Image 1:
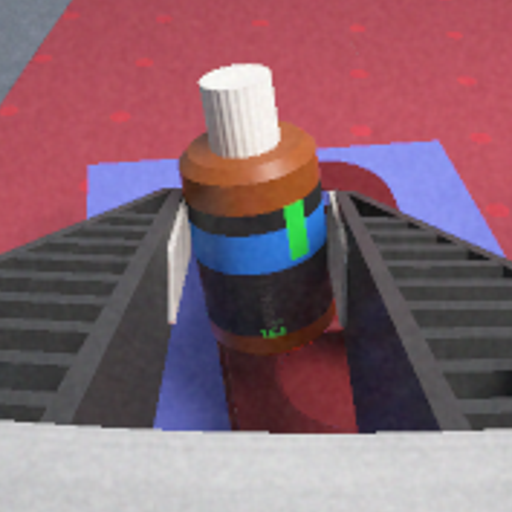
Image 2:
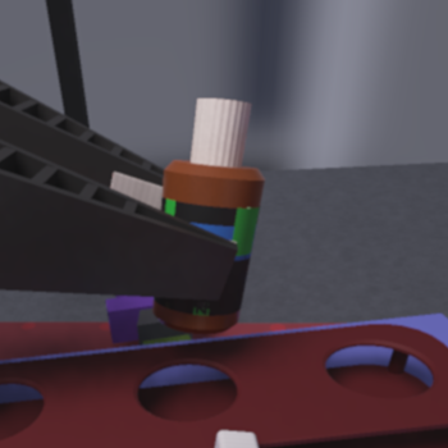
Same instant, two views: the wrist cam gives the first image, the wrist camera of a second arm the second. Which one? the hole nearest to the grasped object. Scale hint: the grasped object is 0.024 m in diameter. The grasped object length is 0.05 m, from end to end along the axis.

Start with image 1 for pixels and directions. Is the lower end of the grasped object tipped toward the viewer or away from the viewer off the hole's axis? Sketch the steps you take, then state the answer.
Lower end at (273, 323)
30 mm back along its center line: (251, 184)
If it were straight, that would be at (278, 196)
The difference has a component of 13.3 px away from the viewer
At about 3.41 px/mm, that's 13.3 / 3.41 = 3.9 mm
Its tail end leans asin(3.9 / 30) = 7° that way, so its lower end points toward the viewer
Final answer: Toward

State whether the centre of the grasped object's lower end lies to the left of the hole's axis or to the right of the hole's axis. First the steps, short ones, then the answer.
Lower end at (273, 323), hole at (349, 372)
Gap along the axis ≈ 11.6 mm
Pushed straight in, it lands at (272, 364)
Its miss has a component of 77.4 px to the left
Scale that way ≈ 5.03 px/mm
Offset = 77.4 / 5.03 = 15.4 mm
Final answer: Left

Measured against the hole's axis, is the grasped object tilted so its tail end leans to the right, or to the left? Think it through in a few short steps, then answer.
Lower end at (273, 323)
30 mm back along its center line: (251, 184)
If it were straight, that would be at (278, 196)
The difference has a component of 28.8 px to the left
At about 5.81 px/mm, that's 28.8 / 5.81 = 5.0 mm
Its tail end leans asin(5.0 / 30) = 10° that way, so its lower end points to the right
Final answer: Left
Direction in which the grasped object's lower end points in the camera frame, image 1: [0.13, 0.90, 0.41]
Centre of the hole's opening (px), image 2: (186, 387)
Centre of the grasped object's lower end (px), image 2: (194, 321)
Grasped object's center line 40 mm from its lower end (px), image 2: (217, 154)
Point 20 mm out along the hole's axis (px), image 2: (184, 319)
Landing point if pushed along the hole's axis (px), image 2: (195, 357)

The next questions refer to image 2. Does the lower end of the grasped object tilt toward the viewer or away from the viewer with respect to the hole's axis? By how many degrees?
Toward, 9°
